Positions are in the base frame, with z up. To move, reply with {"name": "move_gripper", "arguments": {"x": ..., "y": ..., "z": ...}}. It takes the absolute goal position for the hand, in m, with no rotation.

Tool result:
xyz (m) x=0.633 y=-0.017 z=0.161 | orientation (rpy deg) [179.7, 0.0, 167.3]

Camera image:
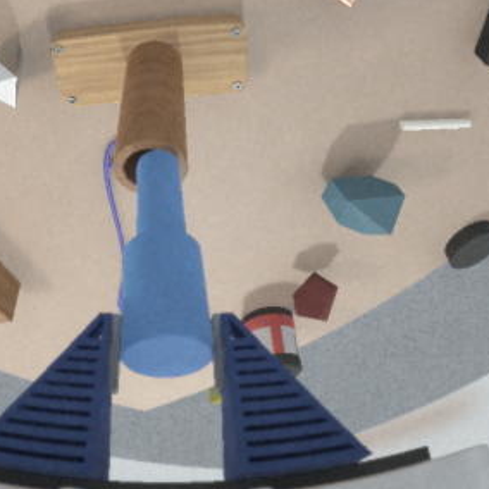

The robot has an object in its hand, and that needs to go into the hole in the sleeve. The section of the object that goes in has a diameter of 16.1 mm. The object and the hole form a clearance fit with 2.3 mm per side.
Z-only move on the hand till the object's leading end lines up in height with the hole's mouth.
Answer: {"name": "move_gripper", "arguments": {"x": 0.633, "y": -0.017, "z": 0.160}}
